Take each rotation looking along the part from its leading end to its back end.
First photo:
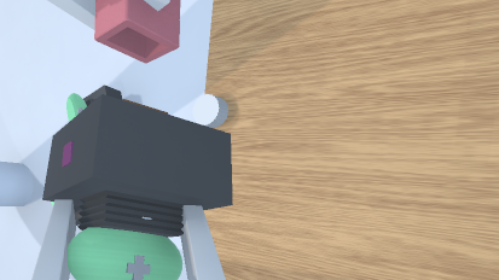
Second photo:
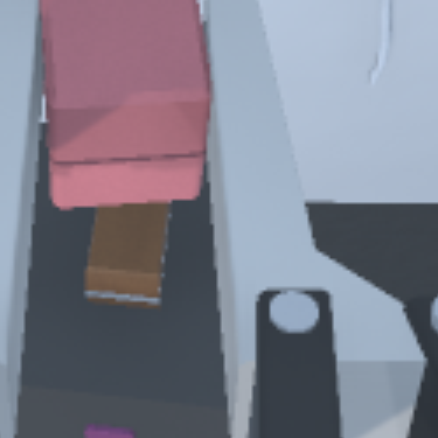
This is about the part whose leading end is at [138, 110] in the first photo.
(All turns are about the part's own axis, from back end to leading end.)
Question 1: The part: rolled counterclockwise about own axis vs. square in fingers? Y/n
Yes
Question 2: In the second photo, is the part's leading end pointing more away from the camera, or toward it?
Toward
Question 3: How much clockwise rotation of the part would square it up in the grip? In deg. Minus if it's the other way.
29
